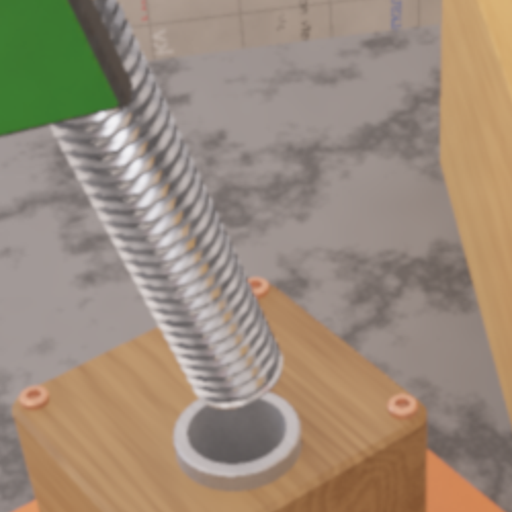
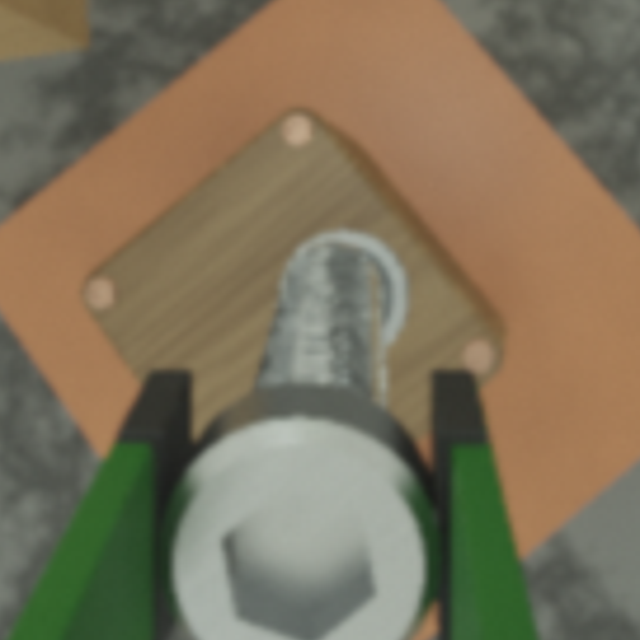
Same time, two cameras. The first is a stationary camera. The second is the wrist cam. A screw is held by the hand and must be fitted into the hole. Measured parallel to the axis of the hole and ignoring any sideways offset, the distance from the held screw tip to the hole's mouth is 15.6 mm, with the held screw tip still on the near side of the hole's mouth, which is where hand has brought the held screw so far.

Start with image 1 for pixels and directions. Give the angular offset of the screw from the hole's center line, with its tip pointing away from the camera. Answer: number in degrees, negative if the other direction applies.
4

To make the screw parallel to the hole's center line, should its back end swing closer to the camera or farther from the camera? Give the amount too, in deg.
4° farther

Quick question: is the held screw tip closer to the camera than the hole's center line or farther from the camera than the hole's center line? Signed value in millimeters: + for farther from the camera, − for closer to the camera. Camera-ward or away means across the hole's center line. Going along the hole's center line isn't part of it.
-0.4

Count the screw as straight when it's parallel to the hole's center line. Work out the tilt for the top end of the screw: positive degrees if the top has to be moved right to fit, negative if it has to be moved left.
+15°

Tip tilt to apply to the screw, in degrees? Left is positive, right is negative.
+15°
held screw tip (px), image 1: [239, 374]
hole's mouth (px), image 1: [236, 429]
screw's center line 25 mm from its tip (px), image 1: [196, 289]
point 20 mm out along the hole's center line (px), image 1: [228, 357]
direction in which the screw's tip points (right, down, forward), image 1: [0.29, 0.62, 0.73]
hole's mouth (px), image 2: [343, 295]
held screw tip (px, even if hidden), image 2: [333, 288]
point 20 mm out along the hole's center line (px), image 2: [328, 299]
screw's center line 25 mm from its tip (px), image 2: [328, 327]
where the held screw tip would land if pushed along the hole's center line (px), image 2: [344, 286]
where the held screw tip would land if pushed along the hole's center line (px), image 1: [245, 429]

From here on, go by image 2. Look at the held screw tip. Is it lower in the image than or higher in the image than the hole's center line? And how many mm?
1.9 mm higher

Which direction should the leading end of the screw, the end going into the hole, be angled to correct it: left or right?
right

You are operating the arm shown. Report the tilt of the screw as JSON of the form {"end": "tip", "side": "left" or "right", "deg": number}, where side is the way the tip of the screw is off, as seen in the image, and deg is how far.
{"end": "tip", "side": "left", "deg": 6}
